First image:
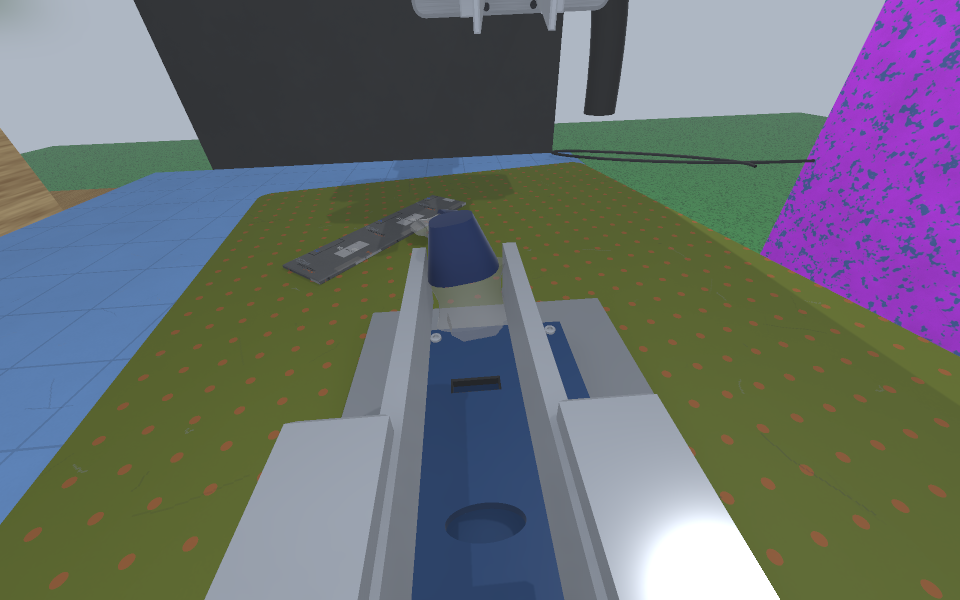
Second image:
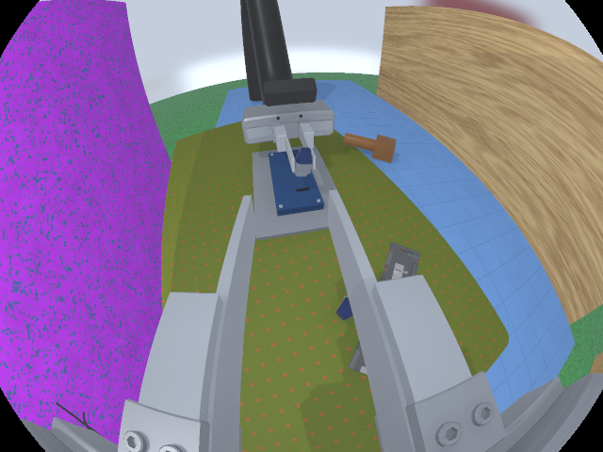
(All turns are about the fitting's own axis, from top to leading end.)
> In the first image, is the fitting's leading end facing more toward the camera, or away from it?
away
